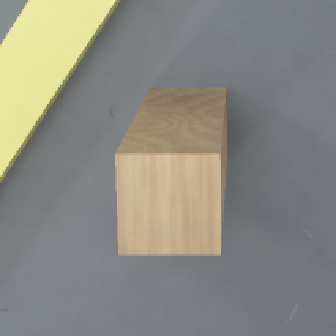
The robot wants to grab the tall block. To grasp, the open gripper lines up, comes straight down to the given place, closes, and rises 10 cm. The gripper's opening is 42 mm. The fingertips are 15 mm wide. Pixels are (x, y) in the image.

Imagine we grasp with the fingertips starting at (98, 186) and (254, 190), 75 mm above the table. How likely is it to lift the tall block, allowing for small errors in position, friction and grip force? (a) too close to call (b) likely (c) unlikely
b
